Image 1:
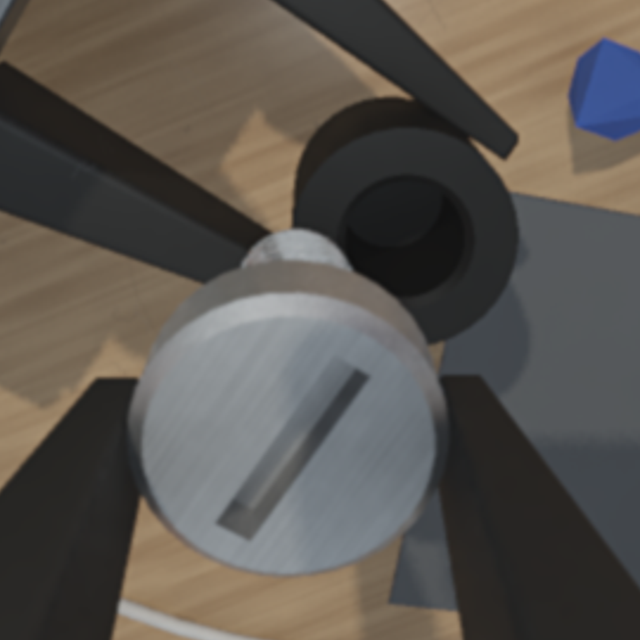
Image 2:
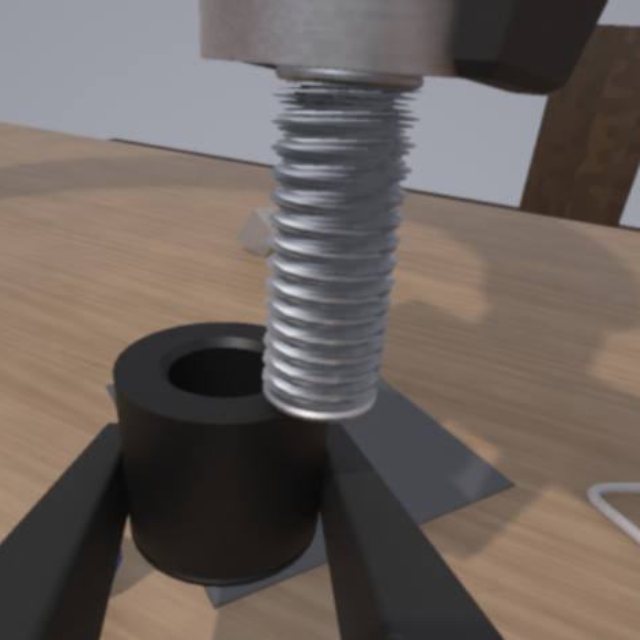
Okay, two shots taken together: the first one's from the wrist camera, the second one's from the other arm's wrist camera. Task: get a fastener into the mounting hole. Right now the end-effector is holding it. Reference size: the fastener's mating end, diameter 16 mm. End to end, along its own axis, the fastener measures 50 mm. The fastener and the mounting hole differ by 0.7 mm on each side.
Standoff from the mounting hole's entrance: 1.0 mm
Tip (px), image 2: (319, 393)
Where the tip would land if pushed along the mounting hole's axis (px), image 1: (297, 278)
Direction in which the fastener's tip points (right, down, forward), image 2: [-0.07, 0.86, 0.50]
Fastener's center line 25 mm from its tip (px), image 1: (294, 348)
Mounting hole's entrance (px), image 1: (406, 243)
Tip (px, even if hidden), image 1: (296, 280)
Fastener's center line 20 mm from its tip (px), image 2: (332, 248)
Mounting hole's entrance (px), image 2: (226, 364)
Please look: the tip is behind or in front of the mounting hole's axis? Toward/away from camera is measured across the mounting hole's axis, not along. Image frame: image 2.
In front
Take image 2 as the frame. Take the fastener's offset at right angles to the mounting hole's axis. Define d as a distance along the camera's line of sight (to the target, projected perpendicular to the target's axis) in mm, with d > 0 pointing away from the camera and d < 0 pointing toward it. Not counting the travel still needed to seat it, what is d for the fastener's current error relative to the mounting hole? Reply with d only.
-9.1
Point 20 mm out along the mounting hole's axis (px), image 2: (225, 230)
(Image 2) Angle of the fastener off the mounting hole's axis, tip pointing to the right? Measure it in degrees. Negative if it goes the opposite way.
0
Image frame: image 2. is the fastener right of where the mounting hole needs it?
yes
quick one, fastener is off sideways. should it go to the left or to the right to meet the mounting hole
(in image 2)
to the left
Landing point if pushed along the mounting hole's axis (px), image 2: (318, 399)
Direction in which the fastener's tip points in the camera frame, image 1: [-0.12, -0.36, 0.92]
